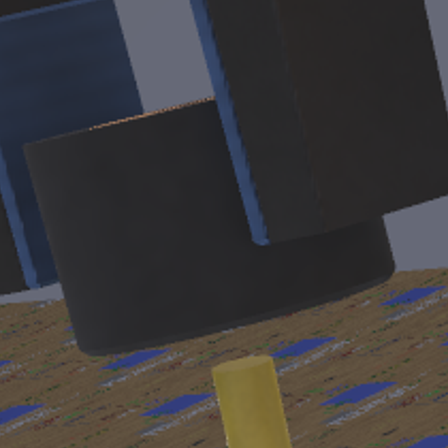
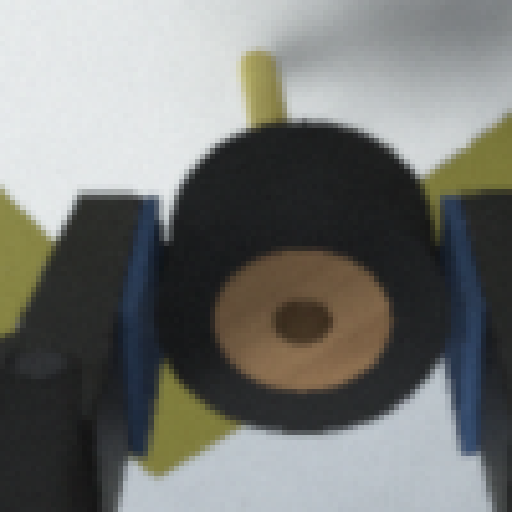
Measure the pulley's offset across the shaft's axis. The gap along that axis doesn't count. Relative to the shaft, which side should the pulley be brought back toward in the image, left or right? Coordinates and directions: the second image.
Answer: Left
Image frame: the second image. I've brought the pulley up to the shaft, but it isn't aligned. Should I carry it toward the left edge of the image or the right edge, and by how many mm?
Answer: The left edge, 1.2 mm
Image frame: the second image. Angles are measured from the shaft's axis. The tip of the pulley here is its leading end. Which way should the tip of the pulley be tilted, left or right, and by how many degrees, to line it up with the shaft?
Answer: Left, 6 degrees
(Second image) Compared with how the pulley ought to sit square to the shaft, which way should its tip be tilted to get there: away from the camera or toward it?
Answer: Toward it
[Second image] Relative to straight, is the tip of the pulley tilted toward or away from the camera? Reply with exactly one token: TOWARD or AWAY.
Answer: AWAY
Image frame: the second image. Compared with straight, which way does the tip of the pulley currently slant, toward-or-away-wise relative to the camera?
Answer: Away from the camera
